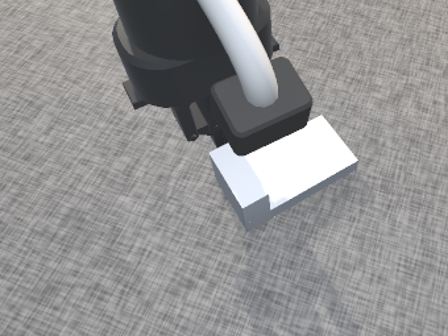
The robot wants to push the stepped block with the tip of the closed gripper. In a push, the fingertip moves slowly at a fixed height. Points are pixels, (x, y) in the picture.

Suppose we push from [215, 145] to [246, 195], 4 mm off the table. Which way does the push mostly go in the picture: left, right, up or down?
down

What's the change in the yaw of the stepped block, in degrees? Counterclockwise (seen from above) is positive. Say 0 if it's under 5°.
37
